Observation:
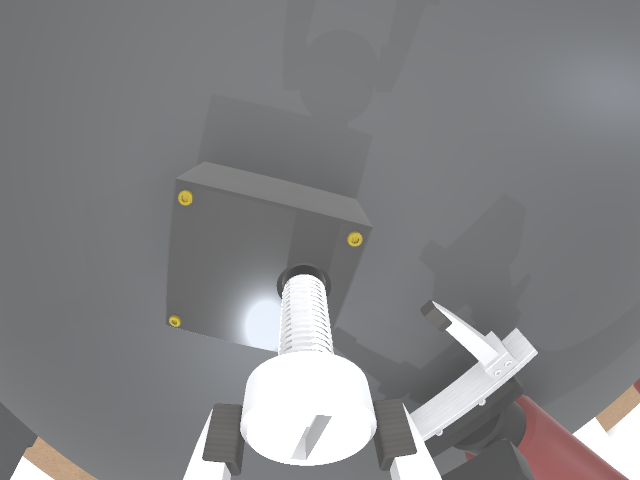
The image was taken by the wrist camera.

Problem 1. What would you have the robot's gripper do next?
It's lined up and straight, so slide it straight in.
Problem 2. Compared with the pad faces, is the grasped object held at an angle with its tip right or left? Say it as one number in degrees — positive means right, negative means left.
0
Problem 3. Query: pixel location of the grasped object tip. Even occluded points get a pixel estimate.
(304, 291)
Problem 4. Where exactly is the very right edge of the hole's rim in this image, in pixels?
(326, 286)
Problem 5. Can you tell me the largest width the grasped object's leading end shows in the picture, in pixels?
39
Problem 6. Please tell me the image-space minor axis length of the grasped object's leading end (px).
32
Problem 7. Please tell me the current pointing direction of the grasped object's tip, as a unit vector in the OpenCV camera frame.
[-0.05, -0.39, 0.92]
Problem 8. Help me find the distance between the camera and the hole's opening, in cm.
12.1 cm
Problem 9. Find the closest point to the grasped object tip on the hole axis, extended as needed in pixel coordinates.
(304, 291)
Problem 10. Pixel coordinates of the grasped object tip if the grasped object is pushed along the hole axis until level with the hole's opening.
(303, 287)
